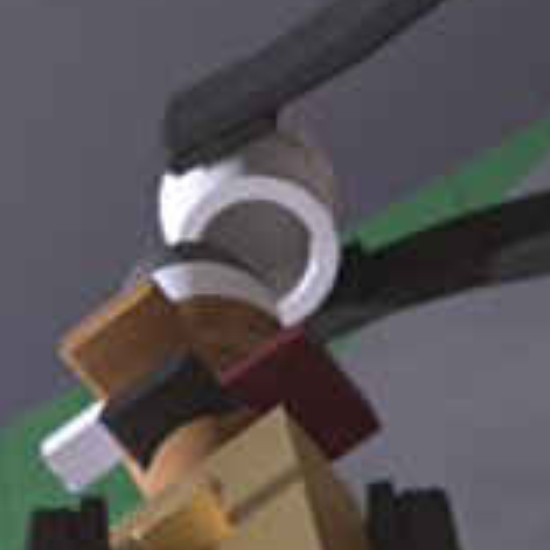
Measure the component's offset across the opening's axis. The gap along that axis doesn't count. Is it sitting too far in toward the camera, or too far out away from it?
Too far in toward the camera
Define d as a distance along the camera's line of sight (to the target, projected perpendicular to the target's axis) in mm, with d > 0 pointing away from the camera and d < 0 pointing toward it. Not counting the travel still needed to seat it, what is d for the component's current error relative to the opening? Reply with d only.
-6.3
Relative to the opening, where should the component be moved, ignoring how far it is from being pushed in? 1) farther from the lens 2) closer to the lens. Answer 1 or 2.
1
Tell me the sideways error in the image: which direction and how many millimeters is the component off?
Left, 8.6 mm
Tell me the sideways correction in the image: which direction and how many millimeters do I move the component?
Right, 8.6 mm
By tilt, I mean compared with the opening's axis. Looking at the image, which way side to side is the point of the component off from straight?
Left
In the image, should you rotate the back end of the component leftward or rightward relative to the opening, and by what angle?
Leftward, 4°
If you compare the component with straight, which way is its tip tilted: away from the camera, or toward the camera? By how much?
Away from the camera, 2 degrees
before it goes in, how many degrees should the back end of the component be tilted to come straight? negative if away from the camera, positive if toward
-2°
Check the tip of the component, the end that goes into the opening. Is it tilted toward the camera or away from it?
Away from it
